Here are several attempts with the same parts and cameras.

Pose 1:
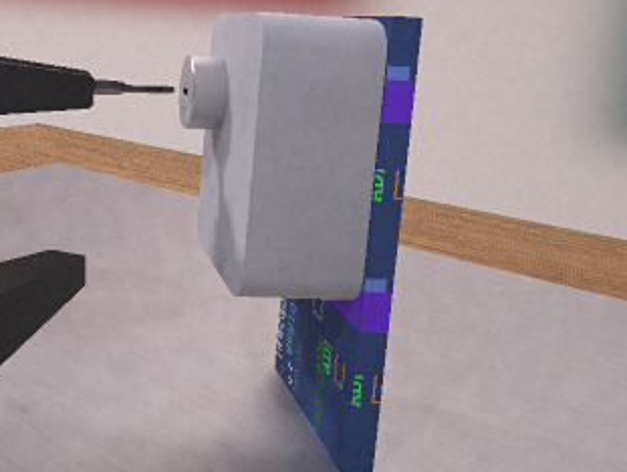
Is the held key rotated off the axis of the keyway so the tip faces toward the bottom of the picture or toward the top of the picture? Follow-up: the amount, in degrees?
2° up

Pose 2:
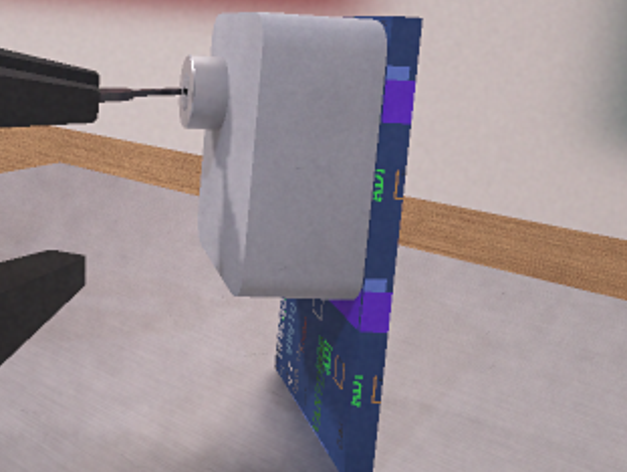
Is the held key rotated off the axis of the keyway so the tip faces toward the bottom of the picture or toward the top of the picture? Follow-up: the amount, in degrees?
5° up

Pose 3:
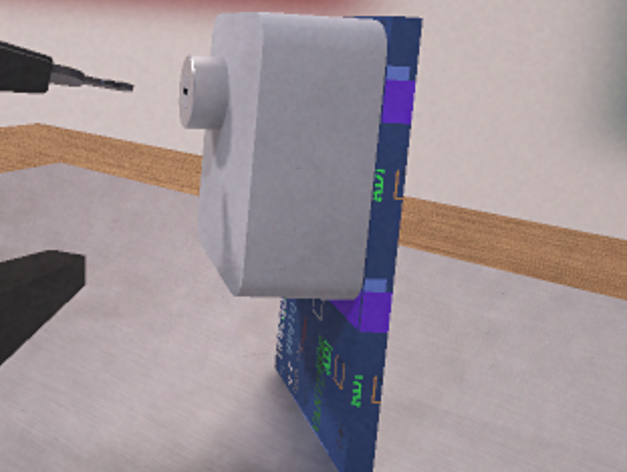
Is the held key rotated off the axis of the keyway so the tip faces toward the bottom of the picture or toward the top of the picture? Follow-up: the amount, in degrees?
7° down

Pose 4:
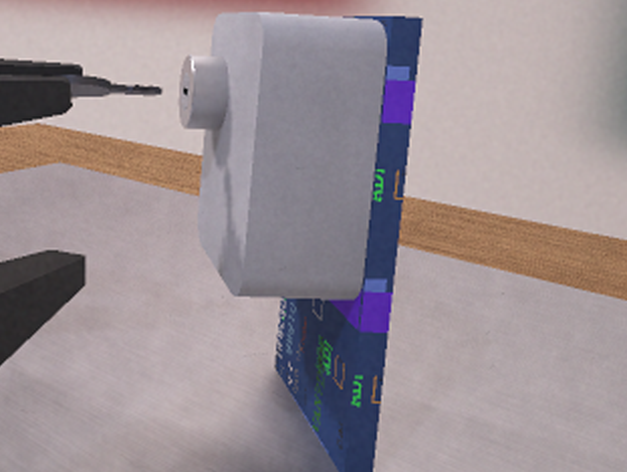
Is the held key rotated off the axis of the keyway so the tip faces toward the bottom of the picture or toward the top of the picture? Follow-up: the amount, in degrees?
0°

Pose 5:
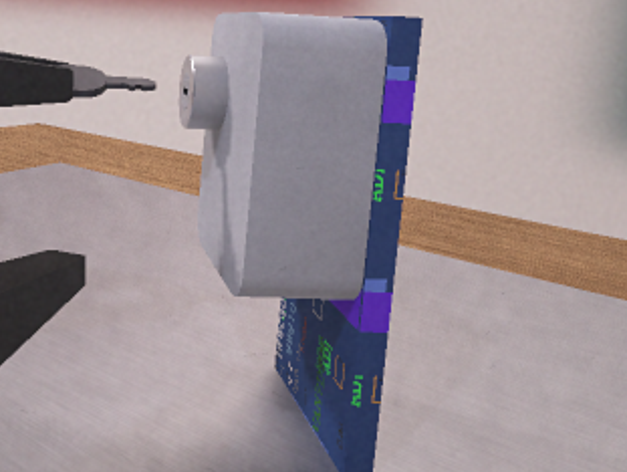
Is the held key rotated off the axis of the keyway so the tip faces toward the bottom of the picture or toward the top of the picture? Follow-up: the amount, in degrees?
0°

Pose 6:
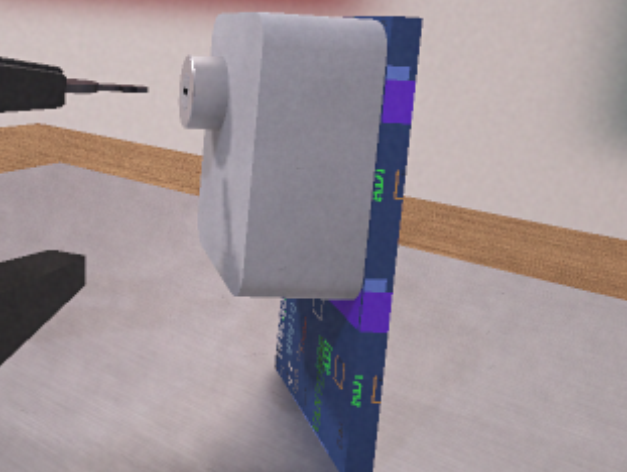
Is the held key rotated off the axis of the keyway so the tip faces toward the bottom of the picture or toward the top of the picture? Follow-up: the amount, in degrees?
0°

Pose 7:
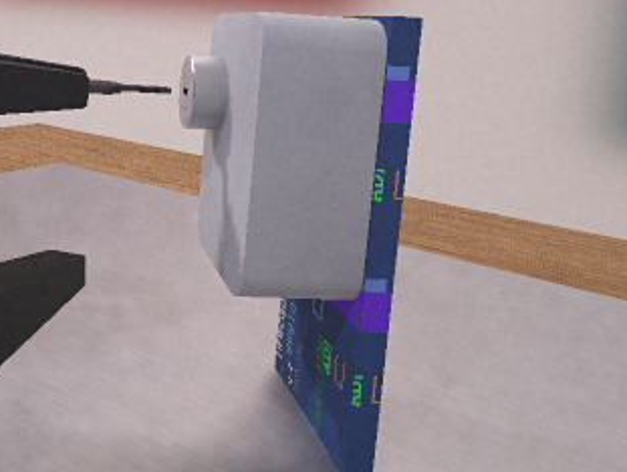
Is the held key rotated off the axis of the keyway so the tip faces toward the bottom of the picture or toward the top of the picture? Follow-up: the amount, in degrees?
0°

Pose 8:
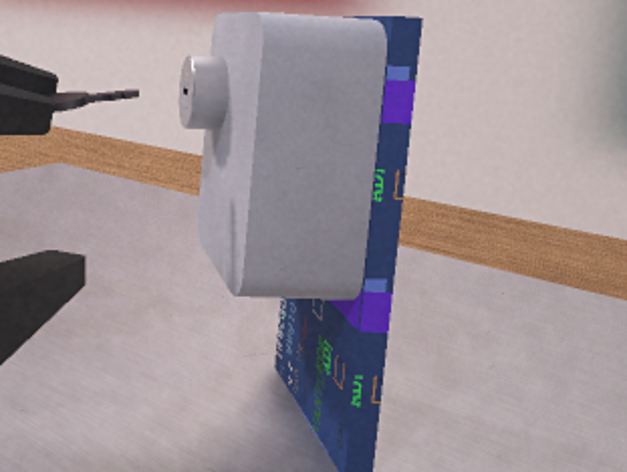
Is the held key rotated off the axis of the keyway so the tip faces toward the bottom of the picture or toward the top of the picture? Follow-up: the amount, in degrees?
9° up
